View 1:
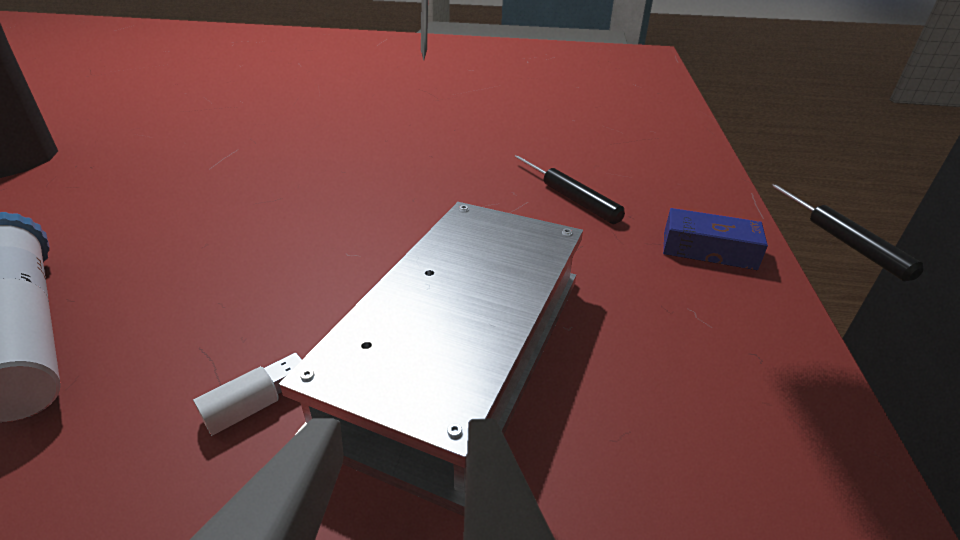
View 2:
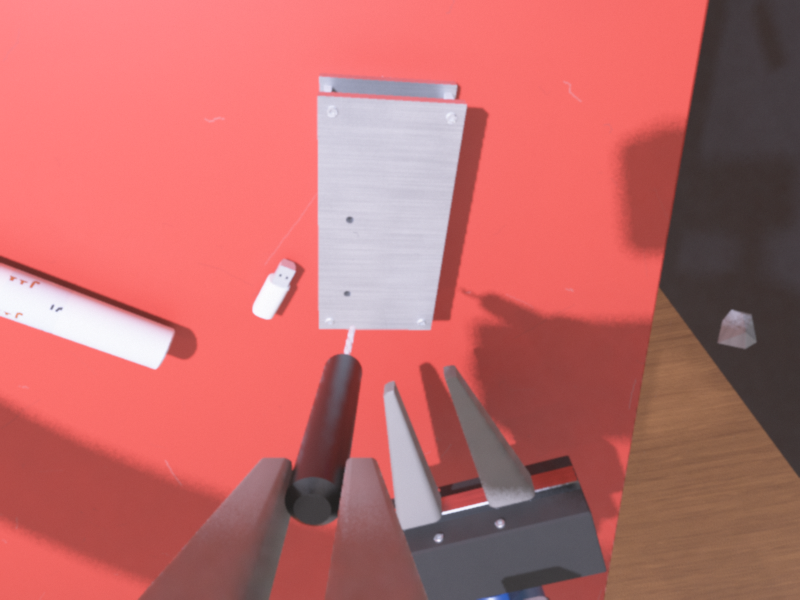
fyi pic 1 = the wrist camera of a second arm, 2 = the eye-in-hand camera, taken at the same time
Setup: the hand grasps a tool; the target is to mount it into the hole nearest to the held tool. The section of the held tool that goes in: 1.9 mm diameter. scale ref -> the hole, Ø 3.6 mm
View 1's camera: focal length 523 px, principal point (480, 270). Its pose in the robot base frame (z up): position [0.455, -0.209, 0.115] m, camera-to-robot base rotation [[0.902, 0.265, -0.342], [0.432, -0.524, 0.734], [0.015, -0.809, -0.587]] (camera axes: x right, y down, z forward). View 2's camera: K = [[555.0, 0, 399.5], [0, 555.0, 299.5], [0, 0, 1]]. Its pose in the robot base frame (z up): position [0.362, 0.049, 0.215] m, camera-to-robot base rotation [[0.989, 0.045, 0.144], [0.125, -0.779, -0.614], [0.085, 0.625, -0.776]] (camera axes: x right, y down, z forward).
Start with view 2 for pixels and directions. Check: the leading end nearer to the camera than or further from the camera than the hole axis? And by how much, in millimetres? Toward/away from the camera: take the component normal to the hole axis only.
3.1 mm nearer

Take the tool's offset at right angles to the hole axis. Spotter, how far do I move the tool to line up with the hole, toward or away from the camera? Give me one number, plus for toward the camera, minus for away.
-3.1 mm

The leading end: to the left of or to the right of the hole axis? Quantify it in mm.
0.1 mm right

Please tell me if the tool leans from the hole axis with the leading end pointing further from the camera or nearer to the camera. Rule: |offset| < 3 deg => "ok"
Further

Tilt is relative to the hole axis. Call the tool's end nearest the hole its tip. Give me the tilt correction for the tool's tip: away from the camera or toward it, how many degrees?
Toward the camera, 20°

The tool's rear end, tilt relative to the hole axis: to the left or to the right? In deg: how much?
5 deg left
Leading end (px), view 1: (423, 60)
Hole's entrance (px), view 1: (429, 273)
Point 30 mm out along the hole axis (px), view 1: (425, 200)
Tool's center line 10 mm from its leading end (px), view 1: (424, 22)
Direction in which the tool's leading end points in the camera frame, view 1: [-0.05, 0.96, 0.26]
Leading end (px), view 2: (353, 325)
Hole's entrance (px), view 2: (349, 219)
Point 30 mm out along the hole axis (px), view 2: (351, 258)
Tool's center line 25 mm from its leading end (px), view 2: (346, 356)
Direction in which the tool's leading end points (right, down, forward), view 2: [0.00, -0.32, 0.95]
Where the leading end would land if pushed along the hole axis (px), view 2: (350, 213)
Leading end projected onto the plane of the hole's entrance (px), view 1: (433, 268)
